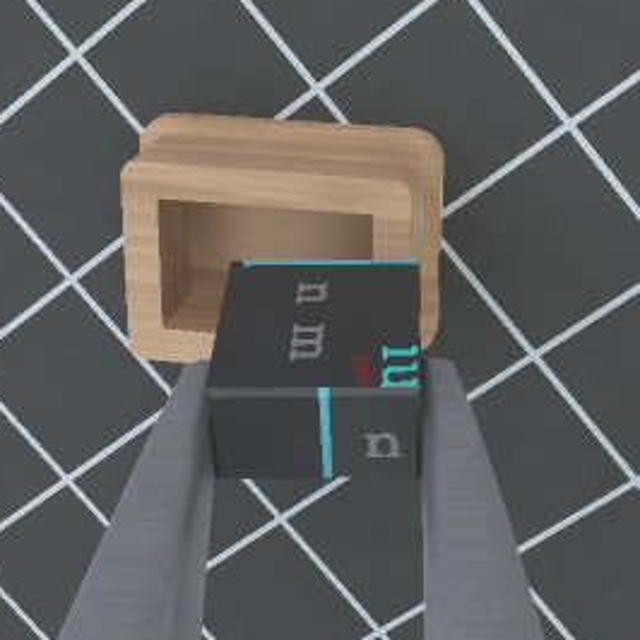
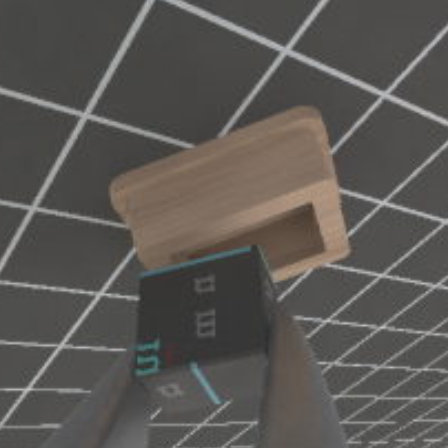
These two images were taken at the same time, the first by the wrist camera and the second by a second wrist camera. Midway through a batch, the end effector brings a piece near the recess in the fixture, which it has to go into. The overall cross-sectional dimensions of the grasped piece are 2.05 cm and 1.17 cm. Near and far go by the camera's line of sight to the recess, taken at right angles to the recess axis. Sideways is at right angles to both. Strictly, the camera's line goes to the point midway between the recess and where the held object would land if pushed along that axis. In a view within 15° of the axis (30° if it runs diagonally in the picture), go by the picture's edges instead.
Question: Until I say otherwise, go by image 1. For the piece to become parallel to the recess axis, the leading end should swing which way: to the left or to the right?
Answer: right
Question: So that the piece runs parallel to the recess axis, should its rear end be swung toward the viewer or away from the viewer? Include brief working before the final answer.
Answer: Leading end at (327, 299)
20 mm back along its center line: (316, 425)
If it were straight, that would be at (283, 386)
The difference has a component of 21.9 px away from the viewer
At about 8.99 px/mm, that's 21.9 / 8.99 = 2.4 mm
Its rear end leans asin(2.4 / 20) = 7° that way, so its leading end points toward the viewer
Answer: toward
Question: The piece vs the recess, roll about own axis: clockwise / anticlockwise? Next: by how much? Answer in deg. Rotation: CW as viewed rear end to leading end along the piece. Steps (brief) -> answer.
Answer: Across its leading end, its midline runs from (241, 300) to (413, 298)
Matched to the recess, that would run from (241, 299) to (413, 299)
So it's rolled about 1° anticlockwise
Answer: anticlockwise, 1 deg
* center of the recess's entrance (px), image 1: (264, 273)
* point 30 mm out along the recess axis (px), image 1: (178, 403)
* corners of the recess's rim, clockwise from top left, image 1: (157, 198), (373, 214), (370, 347), (162, 328)
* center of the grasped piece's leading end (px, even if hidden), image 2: (210, 279)
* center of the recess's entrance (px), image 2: (251, 253)
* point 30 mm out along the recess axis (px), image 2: (302, 409)
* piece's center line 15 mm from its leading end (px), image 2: (212, 349)
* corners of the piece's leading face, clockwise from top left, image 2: (144, 272), (255, 244), (273, 285), (169, 310)
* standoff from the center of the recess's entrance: 2.8 mm
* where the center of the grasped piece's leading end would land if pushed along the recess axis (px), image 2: (206, 265)
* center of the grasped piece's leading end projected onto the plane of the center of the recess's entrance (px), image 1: (332, 289)
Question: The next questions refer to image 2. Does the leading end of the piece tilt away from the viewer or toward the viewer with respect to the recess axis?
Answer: away
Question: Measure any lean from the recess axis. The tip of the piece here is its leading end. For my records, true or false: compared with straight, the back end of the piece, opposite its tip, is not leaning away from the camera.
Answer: True
